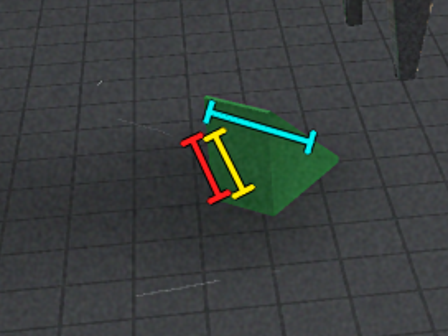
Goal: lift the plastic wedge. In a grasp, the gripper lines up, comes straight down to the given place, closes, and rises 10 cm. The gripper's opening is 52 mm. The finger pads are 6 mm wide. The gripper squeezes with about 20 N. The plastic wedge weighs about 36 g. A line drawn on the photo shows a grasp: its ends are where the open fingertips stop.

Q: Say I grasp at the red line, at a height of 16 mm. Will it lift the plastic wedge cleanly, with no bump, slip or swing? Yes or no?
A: No
